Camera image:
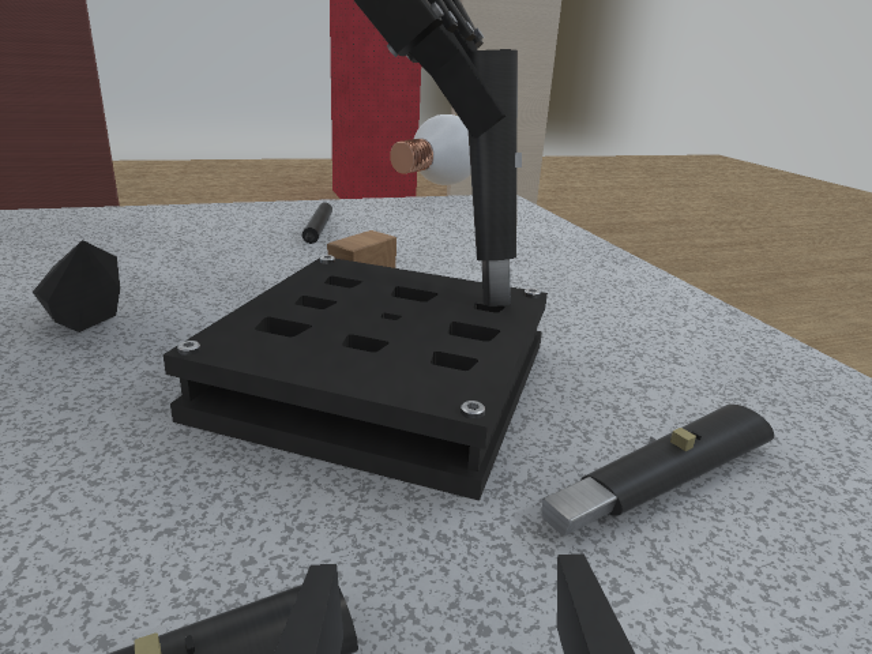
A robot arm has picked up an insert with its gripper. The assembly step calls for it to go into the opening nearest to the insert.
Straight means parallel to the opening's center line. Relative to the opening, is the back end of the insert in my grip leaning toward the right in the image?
No

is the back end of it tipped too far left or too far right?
left

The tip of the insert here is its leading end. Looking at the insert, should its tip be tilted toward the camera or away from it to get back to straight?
away

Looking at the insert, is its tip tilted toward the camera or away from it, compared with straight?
toward

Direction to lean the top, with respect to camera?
Toward the camera.

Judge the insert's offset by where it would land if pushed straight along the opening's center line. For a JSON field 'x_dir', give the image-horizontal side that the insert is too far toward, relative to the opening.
right

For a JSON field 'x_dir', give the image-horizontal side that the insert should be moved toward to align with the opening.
left

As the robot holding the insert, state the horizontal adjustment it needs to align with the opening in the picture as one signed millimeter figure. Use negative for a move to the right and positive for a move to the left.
+4 mm
